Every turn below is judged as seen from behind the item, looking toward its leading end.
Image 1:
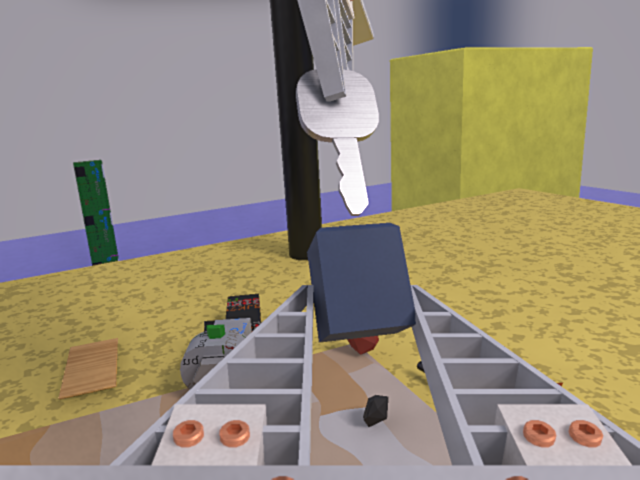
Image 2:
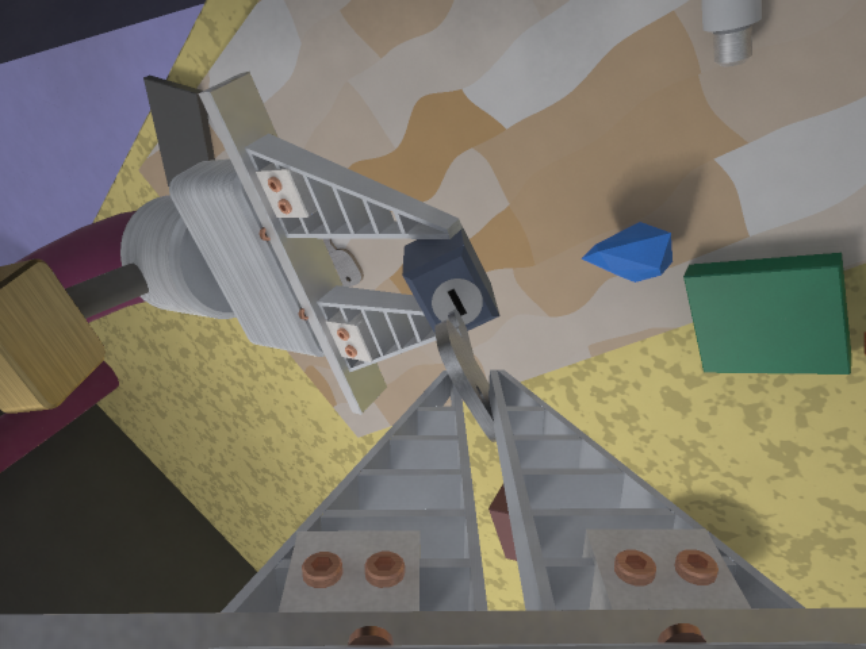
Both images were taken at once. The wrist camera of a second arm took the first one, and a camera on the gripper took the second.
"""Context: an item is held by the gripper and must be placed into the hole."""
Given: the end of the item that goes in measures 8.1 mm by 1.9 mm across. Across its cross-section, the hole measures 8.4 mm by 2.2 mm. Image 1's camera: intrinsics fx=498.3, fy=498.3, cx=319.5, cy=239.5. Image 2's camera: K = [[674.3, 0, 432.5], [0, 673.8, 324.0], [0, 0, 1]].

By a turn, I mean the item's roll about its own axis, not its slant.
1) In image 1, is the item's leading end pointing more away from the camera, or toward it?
toward
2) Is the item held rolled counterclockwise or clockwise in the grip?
counterclockwise
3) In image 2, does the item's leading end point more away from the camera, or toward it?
away
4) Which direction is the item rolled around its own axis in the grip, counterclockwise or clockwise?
counterclockwise
